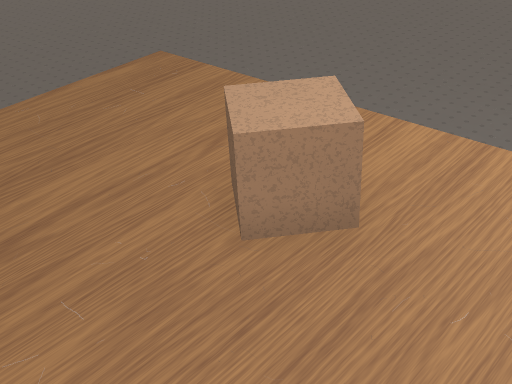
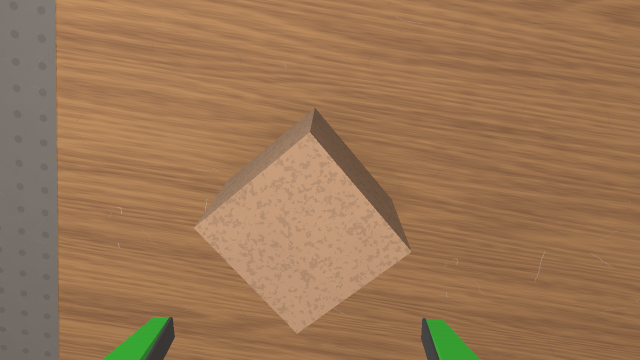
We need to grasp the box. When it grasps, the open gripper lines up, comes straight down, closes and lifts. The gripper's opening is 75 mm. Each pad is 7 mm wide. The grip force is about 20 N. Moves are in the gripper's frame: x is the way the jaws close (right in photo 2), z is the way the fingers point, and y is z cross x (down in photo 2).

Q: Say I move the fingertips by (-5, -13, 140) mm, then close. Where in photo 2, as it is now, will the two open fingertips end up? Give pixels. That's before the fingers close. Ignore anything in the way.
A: (239, 164) and (368, 164)

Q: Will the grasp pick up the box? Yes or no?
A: No

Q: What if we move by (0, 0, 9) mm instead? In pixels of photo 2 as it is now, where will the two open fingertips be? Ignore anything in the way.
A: (182, 311) and (416, 312)

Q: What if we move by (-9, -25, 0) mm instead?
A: (133, 251) and (394, 251)

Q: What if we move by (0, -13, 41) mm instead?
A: (204, 232) and (403, 232)

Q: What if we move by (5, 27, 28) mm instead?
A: (218, 343) and (417, 344)
